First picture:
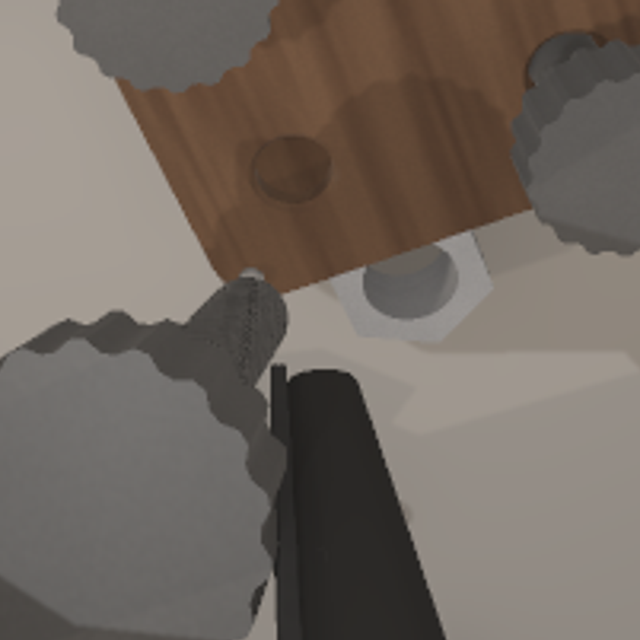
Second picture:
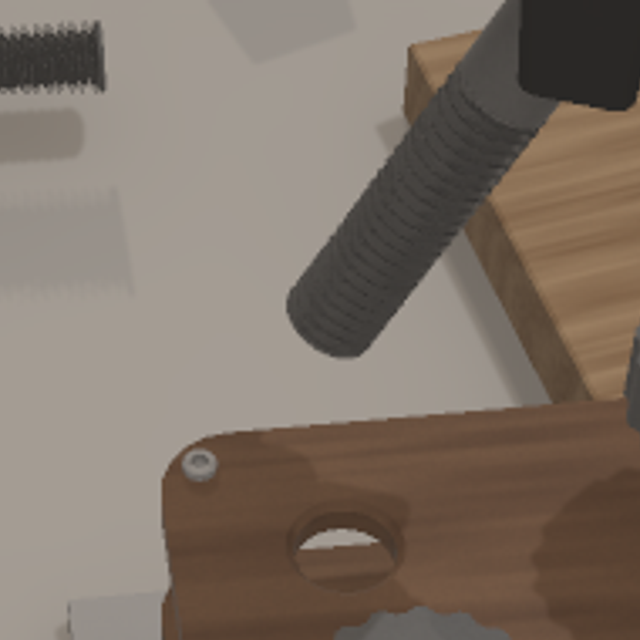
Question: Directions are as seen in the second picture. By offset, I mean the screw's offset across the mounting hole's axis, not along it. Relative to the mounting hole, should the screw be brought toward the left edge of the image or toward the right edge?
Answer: It should be brought toward the right edge.
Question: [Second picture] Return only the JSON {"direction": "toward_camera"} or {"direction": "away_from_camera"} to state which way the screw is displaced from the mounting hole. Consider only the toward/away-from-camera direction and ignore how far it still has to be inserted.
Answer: {"direction": "away_from_camera"}
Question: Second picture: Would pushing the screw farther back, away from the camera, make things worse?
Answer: Yes
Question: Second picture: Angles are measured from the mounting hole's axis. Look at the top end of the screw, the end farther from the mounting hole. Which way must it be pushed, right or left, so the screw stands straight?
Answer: Left
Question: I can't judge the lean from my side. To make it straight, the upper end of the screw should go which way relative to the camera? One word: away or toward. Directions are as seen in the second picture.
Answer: toward
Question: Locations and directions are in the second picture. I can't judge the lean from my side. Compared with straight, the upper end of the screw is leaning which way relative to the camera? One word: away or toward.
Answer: away
